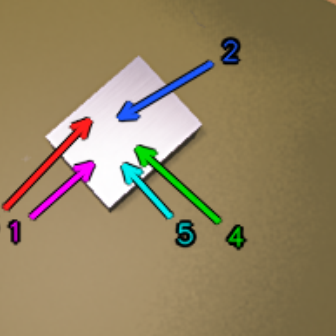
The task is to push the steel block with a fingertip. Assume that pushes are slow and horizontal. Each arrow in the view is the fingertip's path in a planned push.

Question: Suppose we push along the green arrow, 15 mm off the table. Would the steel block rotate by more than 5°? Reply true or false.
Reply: false
